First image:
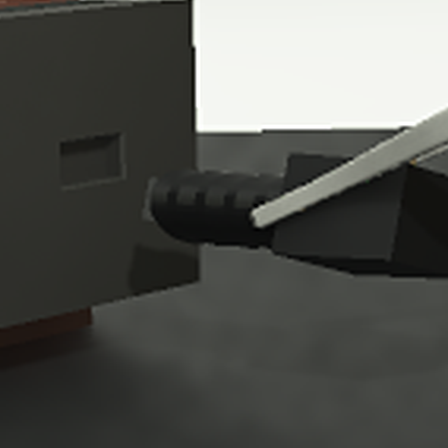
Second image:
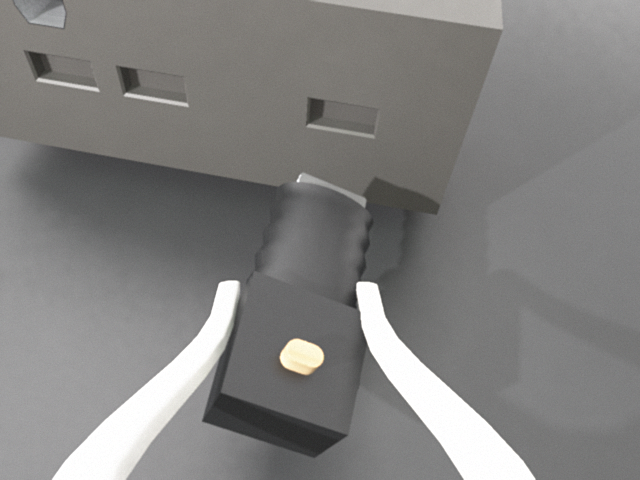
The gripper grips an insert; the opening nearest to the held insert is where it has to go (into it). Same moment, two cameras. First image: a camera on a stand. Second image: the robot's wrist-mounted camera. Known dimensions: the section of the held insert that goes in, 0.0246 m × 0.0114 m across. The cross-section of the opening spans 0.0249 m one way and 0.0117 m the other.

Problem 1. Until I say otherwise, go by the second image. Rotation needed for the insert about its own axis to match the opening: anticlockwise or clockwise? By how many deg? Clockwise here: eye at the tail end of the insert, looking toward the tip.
17° anticlockwise

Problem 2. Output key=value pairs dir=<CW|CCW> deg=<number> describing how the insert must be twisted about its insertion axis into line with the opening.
dir=CCW deg=17

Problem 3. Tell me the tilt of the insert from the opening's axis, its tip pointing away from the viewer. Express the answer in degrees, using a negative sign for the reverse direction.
0

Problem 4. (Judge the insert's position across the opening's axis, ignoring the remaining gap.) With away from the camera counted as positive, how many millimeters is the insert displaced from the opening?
11.3 mm

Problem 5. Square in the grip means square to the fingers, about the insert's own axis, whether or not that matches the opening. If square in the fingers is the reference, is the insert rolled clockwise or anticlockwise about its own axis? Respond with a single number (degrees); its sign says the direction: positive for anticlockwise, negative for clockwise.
-19

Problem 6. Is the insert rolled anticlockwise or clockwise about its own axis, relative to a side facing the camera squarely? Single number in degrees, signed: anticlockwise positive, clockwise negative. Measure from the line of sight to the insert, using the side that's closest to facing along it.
-12

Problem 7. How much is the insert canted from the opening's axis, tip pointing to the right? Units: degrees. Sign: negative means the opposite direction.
0
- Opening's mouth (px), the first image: (93, 161)
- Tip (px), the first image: (173, 205)
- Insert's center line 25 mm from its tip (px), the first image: (245, 210)
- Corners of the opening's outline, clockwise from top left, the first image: (61, 145), (122, 135), (123, 176), (63, 187)
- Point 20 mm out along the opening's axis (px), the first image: (146, 163)
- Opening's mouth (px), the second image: (342, 118)
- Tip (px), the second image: (328, 194)
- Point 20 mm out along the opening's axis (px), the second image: (333, 153)
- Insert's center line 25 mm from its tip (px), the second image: (315, 249)
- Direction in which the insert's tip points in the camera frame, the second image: [0.19, -0.76, 0.62]
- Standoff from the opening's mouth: 28.8 mm
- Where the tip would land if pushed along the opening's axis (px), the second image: (341, 142)
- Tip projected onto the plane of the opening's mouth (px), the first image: (96, 200)

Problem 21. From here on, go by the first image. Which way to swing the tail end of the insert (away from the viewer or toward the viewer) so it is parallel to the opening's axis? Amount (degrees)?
0°
